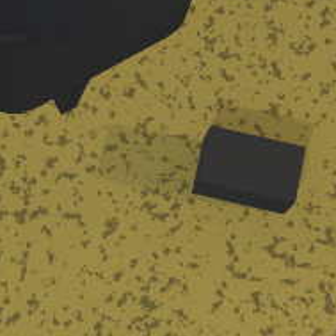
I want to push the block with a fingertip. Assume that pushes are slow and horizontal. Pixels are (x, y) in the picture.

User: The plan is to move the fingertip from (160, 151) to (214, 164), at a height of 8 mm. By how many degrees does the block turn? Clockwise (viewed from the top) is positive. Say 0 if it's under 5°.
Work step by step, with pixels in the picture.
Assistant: In the picture, it goes mostly right.
The center of mass is at (247, 170).
The push's line passes through the center of mass.
Pushing right, through the center of mass, slides it with almost no turn.
Answer: 0
